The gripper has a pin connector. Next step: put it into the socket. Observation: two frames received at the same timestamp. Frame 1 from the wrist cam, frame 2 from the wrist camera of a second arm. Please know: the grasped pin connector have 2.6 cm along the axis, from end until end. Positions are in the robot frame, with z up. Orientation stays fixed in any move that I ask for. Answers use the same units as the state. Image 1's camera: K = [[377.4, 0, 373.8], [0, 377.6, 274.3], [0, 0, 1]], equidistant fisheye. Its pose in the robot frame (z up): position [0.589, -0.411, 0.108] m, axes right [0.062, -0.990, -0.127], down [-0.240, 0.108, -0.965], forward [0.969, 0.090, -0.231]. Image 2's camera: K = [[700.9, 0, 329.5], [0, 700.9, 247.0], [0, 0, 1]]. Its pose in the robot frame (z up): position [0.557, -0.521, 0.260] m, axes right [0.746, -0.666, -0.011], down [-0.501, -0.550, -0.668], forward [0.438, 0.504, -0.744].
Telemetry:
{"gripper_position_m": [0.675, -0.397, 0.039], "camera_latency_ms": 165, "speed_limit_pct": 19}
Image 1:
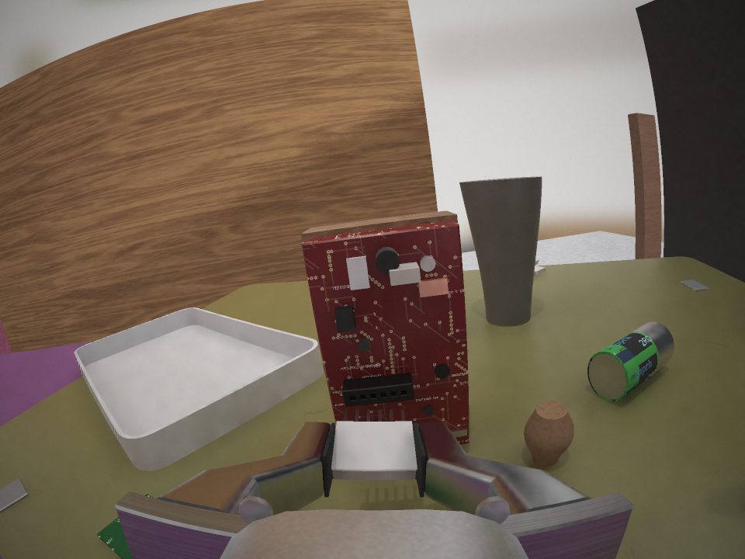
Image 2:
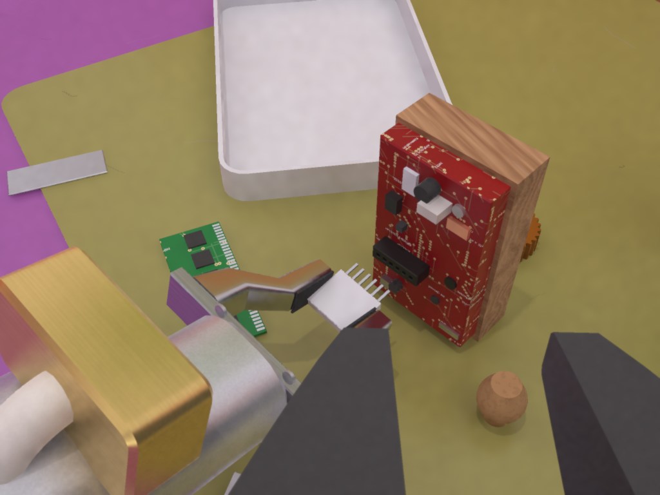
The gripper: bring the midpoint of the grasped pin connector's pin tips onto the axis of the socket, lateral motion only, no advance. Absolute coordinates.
[0.675, -0.398, 0.037]
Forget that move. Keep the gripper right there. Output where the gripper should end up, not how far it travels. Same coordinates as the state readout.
[0.675, -0.397, 0.039]
